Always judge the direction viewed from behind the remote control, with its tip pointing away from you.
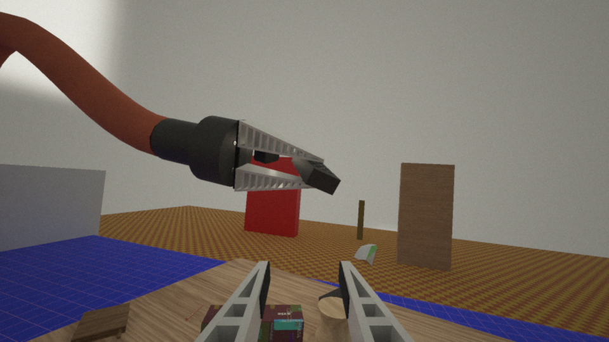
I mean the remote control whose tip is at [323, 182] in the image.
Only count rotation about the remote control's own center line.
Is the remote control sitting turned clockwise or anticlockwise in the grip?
anticlockwise

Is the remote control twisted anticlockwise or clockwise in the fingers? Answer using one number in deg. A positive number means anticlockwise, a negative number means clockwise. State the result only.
19
